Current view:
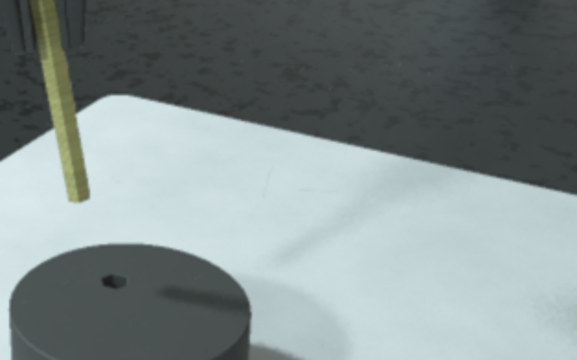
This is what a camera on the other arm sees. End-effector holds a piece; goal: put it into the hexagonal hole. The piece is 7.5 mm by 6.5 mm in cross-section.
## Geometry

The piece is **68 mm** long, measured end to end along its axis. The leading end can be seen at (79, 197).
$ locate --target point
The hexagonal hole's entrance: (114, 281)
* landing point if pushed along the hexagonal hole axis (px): (81, 280)
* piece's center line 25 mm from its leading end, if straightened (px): (77, 120)
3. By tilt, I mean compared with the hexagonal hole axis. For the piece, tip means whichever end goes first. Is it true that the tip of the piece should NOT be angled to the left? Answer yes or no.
no
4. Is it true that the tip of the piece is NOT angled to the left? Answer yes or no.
yes
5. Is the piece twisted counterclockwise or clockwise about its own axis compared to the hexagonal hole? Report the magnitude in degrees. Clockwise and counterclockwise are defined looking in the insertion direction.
Hard to tell from this view: probably between 14° clockwise and 19° counterclockwise. I'd look again from closer, or from another side.
